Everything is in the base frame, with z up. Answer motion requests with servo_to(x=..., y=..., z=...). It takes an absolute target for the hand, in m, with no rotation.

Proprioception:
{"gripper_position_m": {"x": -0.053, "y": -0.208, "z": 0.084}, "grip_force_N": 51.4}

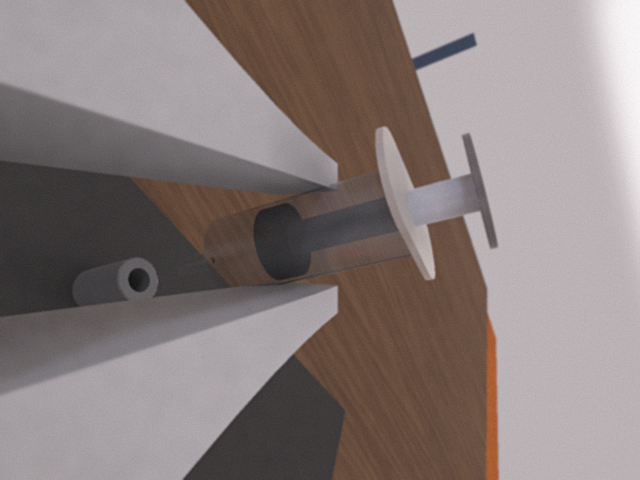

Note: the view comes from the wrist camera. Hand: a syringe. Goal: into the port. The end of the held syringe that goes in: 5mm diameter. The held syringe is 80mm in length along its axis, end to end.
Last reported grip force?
51.4 N
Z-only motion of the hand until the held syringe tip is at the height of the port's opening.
servo_to(x=-0.053, y=-0.208, z=0.060)
